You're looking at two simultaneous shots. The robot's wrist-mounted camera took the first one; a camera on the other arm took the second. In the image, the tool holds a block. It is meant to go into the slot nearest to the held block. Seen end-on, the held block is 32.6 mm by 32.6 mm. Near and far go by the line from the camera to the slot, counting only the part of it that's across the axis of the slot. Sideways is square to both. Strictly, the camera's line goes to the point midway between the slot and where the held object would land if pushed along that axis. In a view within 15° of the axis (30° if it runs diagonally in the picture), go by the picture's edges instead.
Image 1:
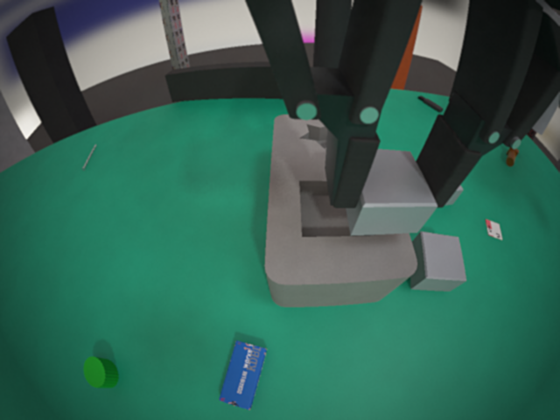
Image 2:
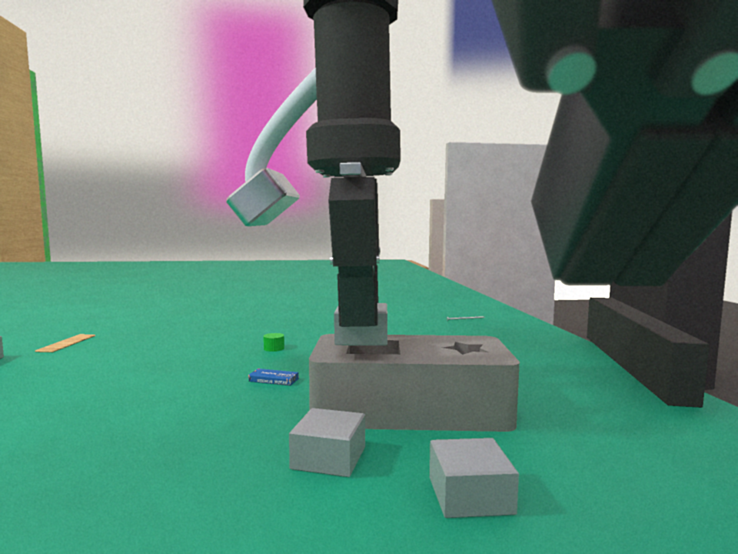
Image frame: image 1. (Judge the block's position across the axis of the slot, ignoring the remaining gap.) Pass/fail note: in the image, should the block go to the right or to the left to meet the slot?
To the left
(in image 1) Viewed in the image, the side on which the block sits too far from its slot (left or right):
Right
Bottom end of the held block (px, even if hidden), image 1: (377, 205)
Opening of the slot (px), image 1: (335, 206)
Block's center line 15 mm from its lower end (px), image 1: (387, 183)
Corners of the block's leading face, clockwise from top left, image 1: (341, 181), (396, 182), (414, 231), (351, 234)
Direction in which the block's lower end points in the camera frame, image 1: [0.01, 0.62, 0.79]
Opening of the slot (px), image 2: (373, 346)
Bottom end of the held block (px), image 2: (362, 339)
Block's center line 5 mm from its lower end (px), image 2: (361, 331)
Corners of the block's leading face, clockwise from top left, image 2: (340, 333), (385, 333), (385, 345), (336, 345)
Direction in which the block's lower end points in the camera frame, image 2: [0.00, 0.99, 0.12]
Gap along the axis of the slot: 10.0 mm
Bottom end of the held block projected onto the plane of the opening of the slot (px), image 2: (361, 354)
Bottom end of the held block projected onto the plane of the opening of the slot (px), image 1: (371, 217)
